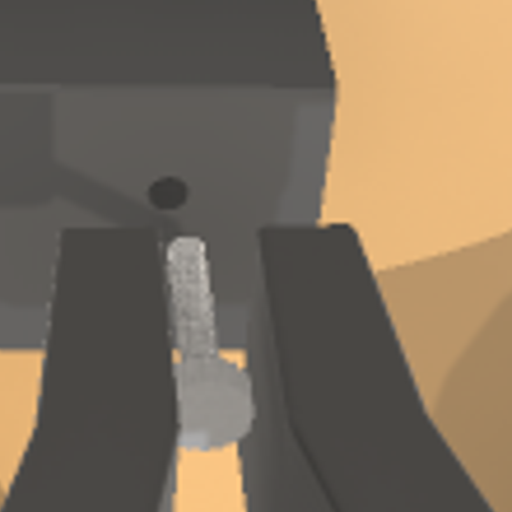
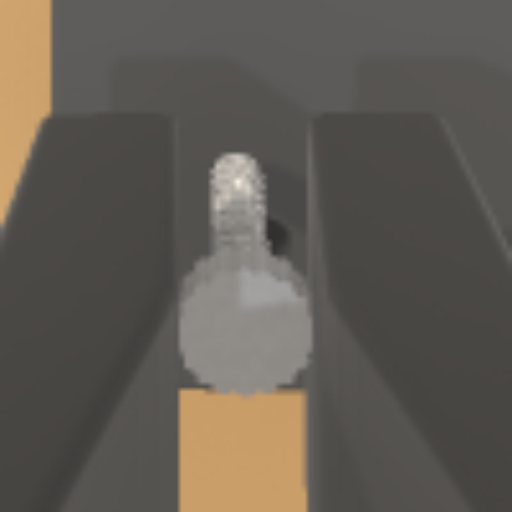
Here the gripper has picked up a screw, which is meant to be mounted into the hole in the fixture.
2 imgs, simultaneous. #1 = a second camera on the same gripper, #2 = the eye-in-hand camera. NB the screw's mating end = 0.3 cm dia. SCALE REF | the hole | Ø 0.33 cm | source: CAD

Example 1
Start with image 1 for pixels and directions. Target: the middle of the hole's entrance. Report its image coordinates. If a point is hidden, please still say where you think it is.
[168, 193]

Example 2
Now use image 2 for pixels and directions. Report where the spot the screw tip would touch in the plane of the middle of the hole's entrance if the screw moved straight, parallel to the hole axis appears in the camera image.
[236, 168]

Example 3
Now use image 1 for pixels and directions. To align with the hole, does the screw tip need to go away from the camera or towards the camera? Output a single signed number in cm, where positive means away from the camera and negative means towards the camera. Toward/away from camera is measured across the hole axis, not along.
-0.5

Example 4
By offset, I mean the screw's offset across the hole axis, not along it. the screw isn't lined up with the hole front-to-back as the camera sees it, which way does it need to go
forward, toward the camera

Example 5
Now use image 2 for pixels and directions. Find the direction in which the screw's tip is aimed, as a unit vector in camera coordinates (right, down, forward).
[0.04, -0.27, 0.96]

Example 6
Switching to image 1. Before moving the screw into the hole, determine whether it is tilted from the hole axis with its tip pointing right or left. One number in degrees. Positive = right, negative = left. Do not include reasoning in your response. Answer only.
0

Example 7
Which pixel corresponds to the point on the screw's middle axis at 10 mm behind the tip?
[196, 333]

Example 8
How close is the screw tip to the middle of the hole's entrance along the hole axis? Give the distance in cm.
0.1 cm

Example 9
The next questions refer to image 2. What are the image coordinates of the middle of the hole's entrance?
[263, 243]

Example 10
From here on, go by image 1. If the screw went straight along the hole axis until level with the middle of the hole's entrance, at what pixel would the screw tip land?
[185, 240]

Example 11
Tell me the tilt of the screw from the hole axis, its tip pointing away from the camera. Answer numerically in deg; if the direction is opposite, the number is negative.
0

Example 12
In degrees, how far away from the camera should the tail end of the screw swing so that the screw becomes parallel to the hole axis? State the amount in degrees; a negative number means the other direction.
0

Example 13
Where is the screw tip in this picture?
[186, 249]

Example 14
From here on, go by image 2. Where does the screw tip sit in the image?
[236, 176]

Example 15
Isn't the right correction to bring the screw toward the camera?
No

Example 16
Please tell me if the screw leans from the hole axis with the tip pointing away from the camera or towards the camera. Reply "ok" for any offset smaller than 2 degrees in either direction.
ok
